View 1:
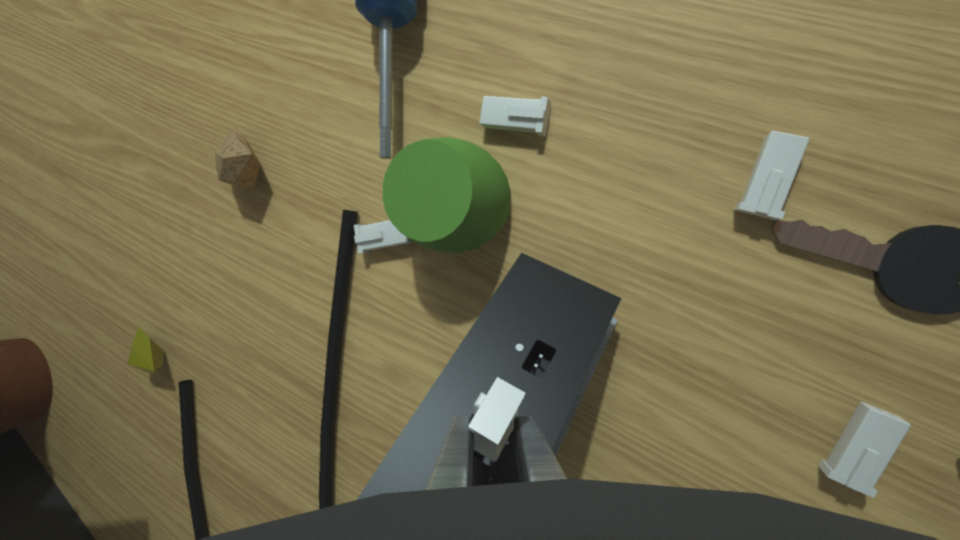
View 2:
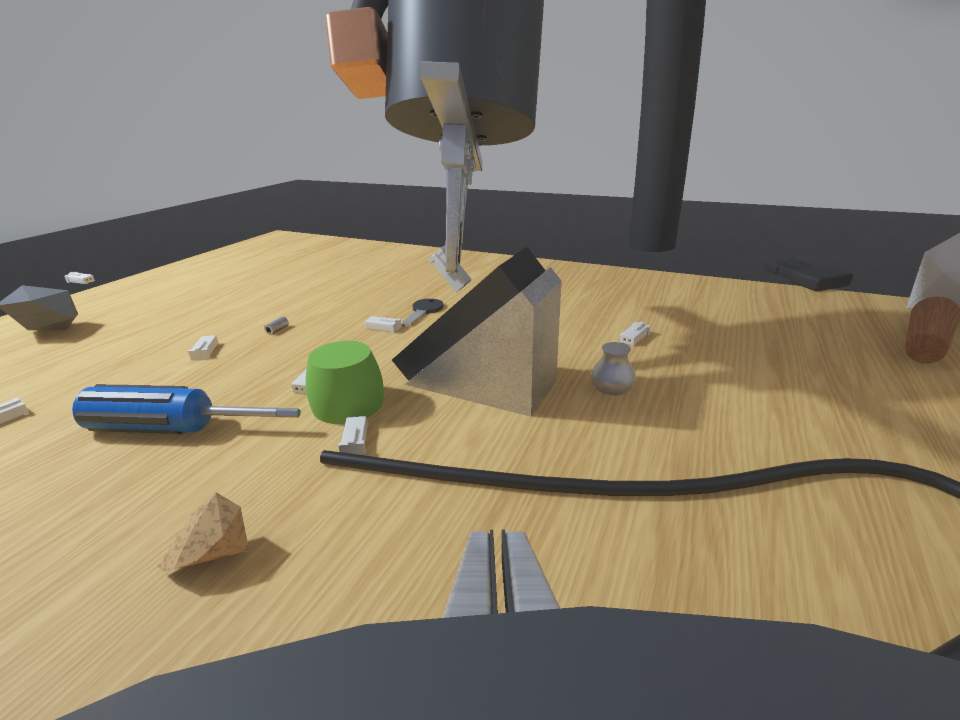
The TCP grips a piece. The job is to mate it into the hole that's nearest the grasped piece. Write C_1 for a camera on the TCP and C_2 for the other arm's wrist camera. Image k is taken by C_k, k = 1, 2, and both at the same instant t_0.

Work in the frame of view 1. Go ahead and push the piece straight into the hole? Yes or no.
Yes. It's lined up and straight, so guide it straight in.

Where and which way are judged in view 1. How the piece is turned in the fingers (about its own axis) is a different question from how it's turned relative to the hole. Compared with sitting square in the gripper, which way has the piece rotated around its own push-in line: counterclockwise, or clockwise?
It has rotated clockwise, by 31 degrees.
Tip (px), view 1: [494, 437]
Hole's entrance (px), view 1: [493, 442]
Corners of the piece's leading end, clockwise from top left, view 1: [493, 413], [514, 425], [495, 462], [473, 449]
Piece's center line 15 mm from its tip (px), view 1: [496, 418]
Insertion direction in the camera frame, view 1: [0.00, 0.56, 0.83]
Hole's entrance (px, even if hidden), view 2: [470, 293]
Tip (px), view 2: [464, 286]
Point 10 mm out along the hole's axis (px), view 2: [457, 277]
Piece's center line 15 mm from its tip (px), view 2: [445, 262]
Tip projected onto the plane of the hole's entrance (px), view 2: [470, 293]
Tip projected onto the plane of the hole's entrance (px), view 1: [493, 442]
